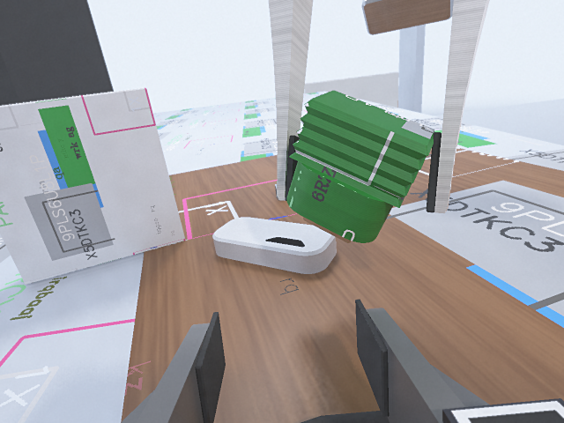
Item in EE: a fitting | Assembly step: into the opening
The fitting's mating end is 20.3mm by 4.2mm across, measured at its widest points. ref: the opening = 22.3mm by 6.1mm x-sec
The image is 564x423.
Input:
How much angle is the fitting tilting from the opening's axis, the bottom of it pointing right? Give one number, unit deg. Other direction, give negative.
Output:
-20

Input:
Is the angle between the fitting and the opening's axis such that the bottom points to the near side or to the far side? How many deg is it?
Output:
Far side, 12 degrees

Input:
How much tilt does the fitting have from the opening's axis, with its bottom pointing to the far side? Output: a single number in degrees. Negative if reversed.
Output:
12

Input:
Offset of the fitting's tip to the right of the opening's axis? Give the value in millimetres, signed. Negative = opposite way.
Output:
18

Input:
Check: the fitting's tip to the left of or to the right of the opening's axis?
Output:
Right

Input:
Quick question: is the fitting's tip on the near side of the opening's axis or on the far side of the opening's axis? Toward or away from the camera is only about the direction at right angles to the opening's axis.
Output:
Near side
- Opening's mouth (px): [286, 241]
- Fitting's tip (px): [327, 229]
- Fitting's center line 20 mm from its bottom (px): [345, 186]
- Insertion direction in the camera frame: [0.11, 0.91, 0.39]
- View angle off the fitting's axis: 56 degrees
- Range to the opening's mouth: 16.8 cm

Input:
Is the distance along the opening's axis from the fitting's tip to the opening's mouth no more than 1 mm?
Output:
No
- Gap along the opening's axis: 20 mm
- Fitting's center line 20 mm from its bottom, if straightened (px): [323, 180]
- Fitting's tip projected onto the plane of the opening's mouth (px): [330, 272]
